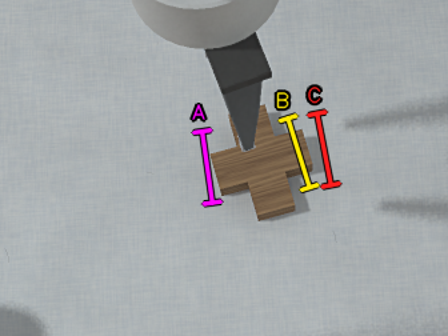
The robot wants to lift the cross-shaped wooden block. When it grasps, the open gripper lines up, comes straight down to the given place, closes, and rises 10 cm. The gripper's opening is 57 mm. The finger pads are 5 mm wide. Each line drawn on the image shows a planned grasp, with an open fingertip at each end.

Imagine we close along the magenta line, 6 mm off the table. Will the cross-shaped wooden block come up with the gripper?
No.
